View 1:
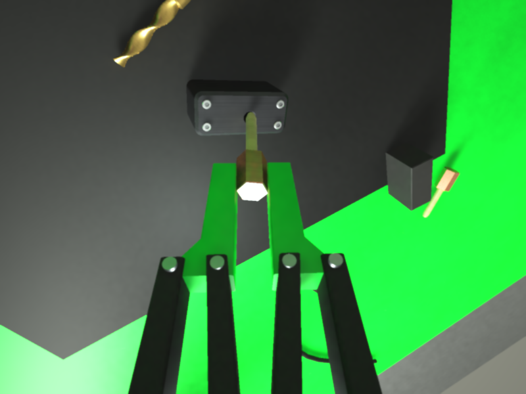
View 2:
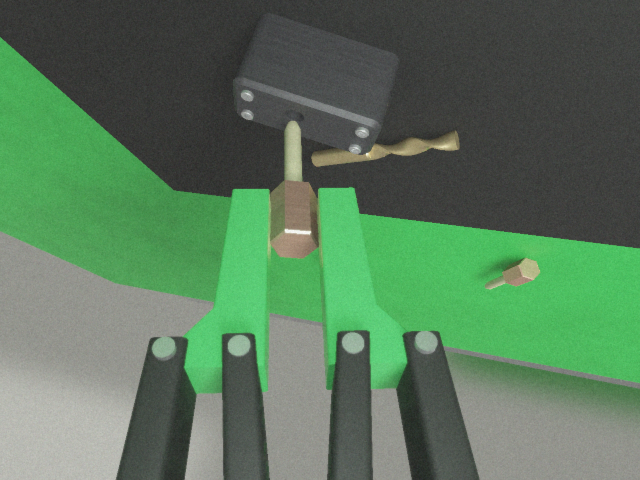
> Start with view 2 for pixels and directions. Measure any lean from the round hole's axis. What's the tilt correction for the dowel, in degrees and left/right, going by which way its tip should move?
12.7° right

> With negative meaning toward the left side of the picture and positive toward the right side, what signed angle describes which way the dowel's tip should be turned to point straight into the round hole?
+12.7°

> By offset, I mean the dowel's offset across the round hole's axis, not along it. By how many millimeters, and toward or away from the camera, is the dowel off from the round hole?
2.0 mm away from the camera.

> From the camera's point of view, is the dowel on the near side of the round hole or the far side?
The far side.

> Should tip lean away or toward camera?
toward

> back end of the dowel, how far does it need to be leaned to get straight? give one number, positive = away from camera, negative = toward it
+22.7°

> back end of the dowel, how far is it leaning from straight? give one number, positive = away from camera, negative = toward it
-22.7°
